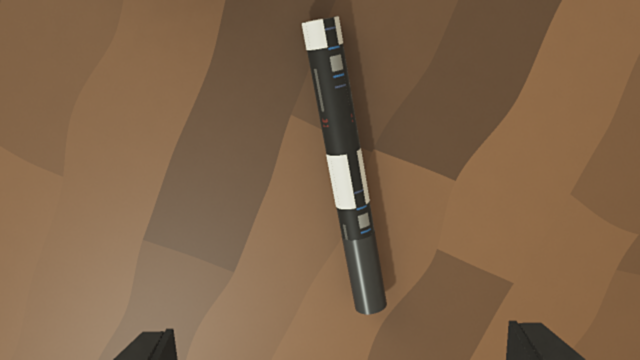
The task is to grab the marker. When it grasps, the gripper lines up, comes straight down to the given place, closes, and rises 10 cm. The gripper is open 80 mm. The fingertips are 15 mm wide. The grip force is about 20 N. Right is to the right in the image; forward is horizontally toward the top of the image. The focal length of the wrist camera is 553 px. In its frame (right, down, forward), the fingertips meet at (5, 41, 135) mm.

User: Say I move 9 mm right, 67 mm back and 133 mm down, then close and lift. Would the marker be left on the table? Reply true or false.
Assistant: false
